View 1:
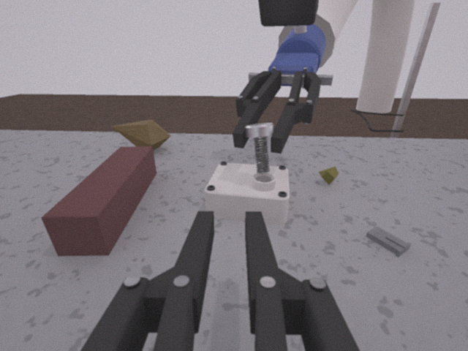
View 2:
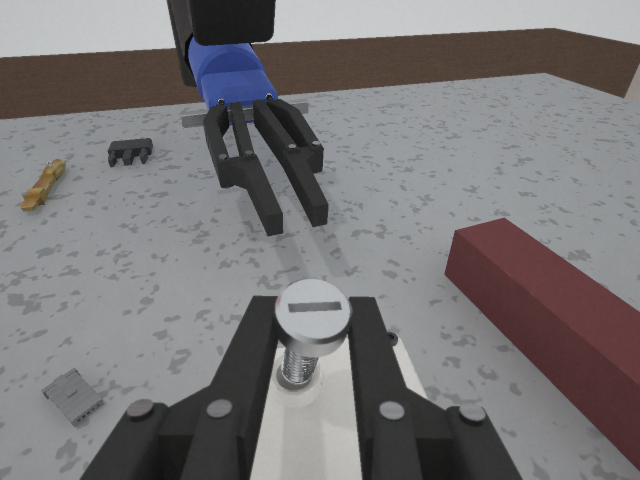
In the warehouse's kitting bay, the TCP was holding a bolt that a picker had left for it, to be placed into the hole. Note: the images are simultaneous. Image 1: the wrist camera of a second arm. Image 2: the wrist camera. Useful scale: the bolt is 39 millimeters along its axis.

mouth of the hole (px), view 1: [263, 177]
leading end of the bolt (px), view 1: [263, 172]
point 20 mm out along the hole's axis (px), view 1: [265, 154]
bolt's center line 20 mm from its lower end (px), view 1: [261, 148]
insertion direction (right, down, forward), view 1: [0.00, 0.89, 0.45]
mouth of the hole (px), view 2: [294, 371]
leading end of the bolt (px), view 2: [297, 369]
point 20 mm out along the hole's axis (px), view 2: [291, 334]
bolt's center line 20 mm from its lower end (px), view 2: [305, 340]
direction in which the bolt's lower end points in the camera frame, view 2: [-0.18, 0.69, 0.70]
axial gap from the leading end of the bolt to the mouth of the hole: 3.7 mm
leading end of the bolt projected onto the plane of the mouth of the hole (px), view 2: [297, 375]
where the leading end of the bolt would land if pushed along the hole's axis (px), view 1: [262, 176]
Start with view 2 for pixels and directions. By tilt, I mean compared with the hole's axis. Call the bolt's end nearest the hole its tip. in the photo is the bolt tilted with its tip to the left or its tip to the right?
left
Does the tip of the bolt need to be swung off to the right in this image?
Yes.
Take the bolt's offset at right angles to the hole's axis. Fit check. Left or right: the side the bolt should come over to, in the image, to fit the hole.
Left
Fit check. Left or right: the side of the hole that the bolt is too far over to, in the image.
Right
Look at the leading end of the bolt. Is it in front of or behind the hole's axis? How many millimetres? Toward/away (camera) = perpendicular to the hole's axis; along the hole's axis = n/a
2.0 mm in front
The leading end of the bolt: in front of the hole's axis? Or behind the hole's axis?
in front
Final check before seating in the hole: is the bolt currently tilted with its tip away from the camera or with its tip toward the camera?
It is tilted with its tip 10° away from the camera.
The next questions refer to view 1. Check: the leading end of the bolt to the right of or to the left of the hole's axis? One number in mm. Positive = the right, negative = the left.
-0.9
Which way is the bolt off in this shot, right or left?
It's off to the left.
